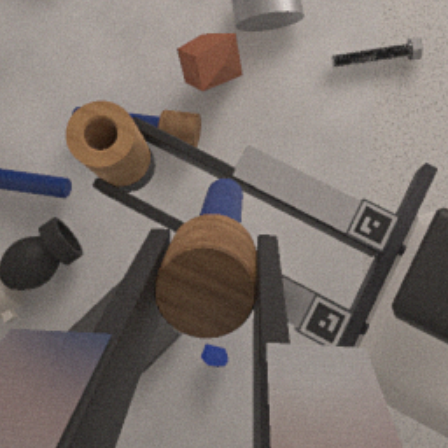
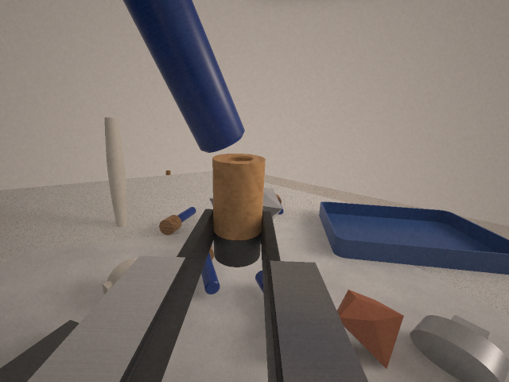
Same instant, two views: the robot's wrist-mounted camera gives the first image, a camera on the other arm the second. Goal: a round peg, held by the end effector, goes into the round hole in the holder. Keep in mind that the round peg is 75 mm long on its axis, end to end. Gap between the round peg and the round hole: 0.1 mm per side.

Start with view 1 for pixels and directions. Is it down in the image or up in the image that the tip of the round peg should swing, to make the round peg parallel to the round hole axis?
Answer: Down
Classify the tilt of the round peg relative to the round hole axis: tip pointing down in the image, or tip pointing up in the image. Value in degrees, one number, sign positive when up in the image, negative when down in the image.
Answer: 25
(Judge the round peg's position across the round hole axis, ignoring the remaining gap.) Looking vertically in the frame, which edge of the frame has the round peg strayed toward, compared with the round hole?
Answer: The bottom edge
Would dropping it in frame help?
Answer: No
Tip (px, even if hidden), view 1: [225, 195]
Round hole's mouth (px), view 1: [100, 133]
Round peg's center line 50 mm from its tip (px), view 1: [214, 248]
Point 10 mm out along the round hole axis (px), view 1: [93, 125]
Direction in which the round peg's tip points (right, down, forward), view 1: [0.00, -0.27, 0.96]
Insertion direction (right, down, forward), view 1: [-0.04, 0.17, 0.98]
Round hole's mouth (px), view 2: [239, 158]
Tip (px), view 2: [224, 143]
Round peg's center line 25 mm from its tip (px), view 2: [174, 34]
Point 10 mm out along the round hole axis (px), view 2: [239, 137]
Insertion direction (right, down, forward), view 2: [-0.04, 0.95, 0.32]
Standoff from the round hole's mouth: 14.4 mm
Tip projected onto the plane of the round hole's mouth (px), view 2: [224, 195]
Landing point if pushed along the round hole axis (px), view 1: [225, 201]
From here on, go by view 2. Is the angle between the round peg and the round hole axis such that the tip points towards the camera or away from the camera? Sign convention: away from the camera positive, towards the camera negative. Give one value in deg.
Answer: 8
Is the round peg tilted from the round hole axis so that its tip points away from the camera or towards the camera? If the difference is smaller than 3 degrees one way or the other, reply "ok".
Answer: Away
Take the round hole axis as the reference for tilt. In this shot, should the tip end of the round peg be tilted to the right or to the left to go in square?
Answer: It should be tilted to the left.
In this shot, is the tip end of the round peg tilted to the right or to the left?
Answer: It's tilted to the right.
